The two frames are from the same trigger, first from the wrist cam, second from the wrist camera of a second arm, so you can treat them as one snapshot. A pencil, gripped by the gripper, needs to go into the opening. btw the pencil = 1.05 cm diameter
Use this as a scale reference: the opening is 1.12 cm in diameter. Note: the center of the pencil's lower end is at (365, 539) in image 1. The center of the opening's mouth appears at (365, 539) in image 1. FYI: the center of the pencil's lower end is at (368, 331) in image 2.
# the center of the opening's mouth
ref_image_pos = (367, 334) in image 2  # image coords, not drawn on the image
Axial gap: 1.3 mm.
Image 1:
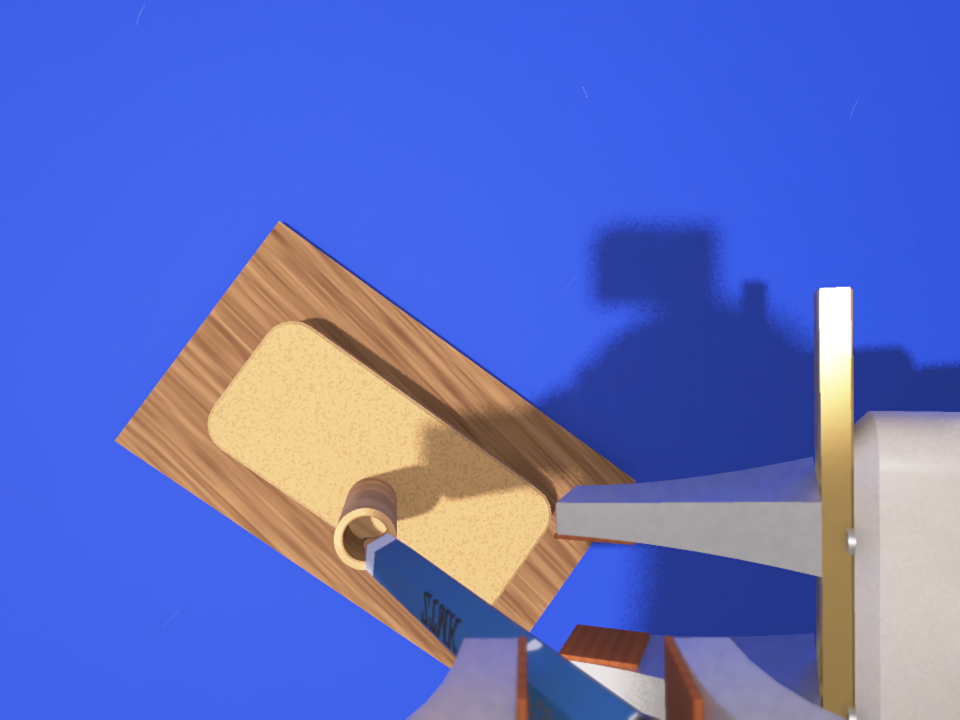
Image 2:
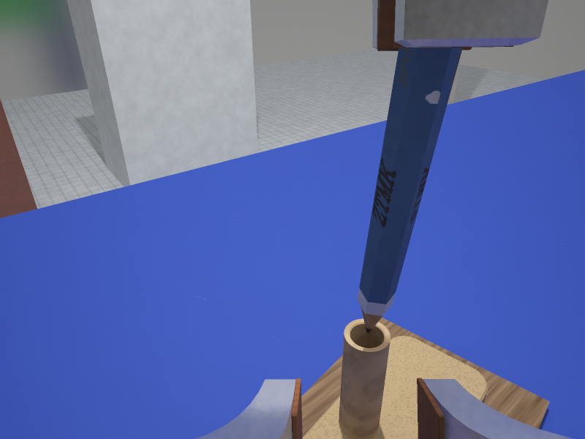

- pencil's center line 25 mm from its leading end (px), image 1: (395, 564)
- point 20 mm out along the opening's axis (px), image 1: (361, 562)
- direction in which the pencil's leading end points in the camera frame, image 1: [-0.39, 0.00, 0.92]
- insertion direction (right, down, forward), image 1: [-0.11, -0.02, 0.99]
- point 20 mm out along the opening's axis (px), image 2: (371, 286)
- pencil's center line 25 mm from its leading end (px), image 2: (377, 288)
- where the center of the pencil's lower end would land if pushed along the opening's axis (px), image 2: (367, 334)
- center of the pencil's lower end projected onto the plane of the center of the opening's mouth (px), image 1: (365, 538)

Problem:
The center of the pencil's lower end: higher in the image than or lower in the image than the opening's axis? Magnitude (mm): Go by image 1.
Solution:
0.2 mm higher

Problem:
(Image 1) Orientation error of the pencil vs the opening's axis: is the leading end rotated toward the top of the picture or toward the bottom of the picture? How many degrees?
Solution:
1° down

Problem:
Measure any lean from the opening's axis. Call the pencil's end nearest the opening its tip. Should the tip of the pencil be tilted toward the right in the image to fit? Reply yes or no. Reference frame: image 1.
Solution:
yes

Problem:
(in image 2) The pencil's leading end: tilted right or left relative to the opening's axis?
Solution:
left

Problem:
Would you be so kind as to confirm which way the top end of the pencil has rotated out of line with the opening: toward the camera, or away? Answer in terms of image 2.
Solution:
Toward

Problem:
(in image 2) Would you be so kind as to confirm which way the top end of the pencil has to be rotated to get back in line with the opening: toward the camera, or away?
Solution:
Away
